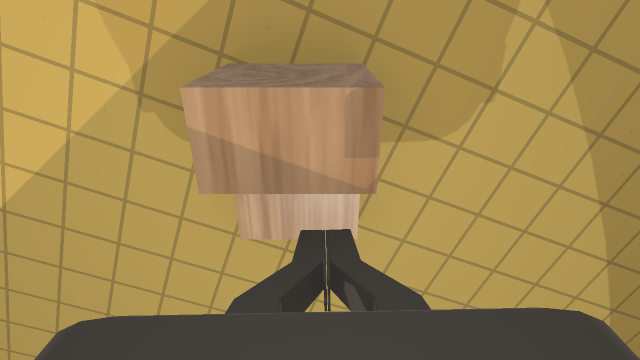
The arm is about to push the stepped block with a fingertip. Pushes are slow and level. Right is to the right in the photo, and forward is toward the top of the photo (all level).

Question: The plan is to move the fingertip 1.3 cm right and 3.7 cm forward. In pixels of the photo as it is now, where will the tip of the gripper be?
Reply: (364, 154)

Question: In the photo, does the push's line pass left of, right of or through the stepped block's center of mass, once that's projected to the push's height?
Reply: Right of it

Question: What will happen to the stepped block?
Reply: It slides, and turns counterclockwise by about 20° (seen from above).

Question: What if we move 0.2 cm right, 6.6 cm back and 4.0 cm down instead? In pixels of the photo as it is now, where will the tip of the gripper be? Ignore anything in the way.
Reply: (327, 294)

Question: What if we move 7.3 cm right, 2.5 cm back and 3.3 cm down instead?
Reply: (468, 244)

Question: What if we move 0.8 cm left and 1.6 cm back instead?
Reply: (304, 276)

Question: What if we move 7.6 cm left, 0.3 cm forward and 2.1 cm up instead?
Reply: (90, 276)
